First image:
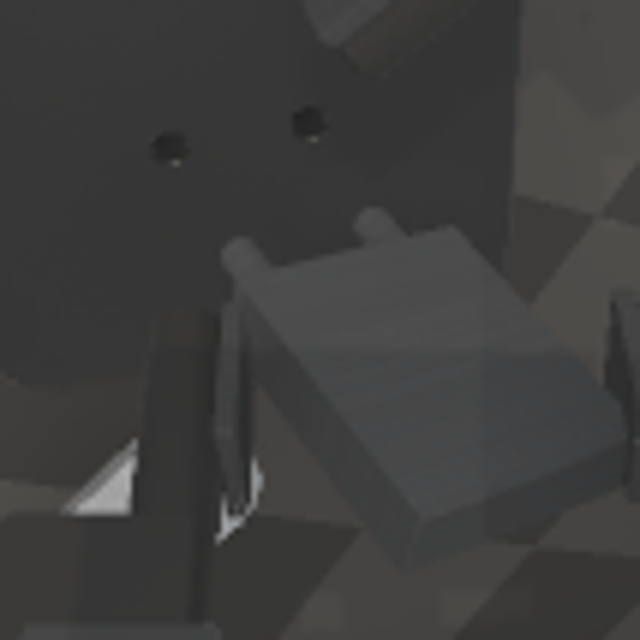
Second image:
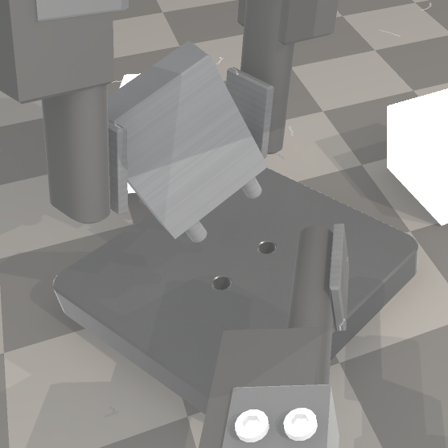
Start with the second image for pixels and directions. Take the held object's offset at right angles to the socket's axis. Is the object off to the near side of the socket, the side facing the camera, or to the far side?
near

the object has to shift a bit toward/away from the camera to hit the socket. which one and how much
away, 3.4 mm

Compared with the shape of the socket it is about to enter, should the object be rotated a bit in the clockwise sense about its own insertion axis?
No

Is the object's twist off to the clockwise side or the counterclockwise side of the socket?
clockwise

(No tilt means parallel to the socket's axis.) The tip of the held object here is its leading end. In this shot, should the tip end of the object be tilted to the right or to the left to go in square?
It should be tilted to the left.

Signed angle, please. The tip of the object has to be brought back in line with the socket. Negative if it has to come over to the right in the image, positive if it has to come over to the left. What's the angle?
15°

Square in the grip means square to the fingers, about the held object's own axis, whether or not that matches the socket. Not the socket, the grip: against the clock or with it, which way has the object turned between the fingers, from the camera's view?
with

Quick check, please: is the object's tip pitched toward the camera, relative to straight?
No

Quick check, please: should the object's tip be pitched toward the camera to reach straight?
Yes

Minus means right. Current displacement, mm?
2.0 mm

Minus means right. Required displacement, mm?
-2.0 mm

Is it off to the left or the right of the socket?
left
